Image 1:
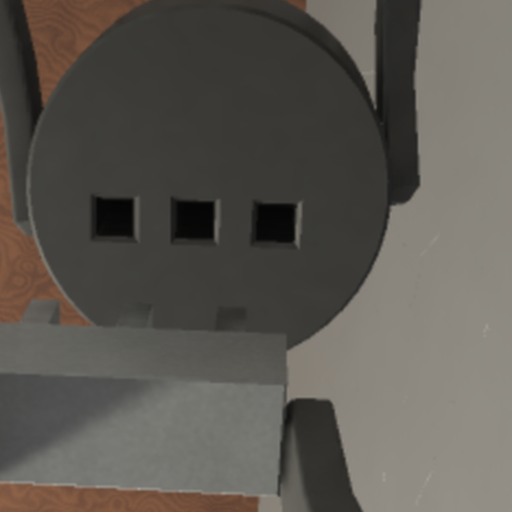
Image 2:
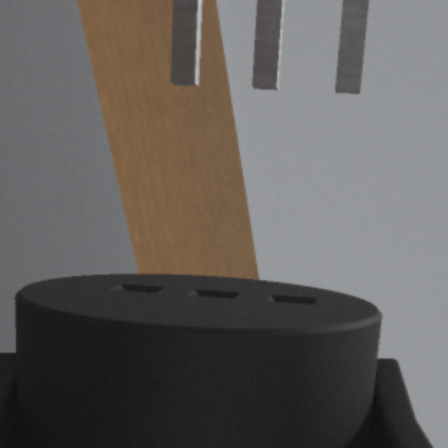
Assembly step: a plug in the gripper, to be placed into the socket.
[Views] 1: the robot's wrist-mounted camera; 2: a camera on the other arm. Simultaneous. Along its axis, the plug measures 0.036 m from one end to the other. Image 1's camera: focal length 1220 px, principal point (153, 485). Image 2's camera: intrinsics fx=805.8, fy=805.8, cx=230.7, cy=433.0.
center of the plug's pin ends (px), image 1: (138, 316)
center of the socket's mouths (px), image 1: (195, 221)
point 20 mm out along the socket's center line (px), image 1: (186, 261)
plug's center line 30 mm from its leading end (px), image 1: (109, 411)
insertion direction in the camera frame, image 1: [0.09, -0.46, 0.88]
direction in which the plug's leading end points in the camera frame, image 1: [0.09, -0.46, 0.88]
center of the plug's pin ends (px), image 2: (265, 88)
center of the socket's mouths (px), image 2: (214, 293)
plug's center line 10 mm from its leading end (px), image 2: (270, 12)
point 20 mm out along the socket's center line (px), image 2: (221, 156)
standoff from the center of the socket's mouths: 0.030 m
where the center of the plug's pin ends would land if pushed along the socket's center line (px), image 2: (252, 292)
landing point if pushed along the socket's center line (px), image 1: (158, 249)
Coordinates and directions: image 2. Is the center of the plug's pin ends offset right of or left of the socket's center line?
right
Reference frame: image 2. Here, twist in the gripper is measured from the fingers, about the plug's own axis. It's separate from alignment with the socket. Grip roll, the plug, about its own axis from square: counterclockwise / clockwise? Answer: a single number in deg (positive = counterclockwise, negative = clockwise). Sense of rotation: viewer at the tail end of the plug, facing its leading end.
0
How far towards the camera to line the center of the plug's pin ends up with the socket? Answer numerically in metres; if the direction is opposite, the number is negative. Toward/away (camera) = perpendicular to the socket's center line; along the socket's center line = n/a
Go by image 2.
+0.004
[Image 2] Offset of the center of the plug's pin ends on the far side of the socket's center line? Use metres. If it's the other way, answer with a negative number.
+0.004
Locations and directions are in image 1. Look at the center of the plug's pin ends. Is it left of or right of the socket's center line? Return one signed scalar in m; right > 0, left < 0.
-0.004
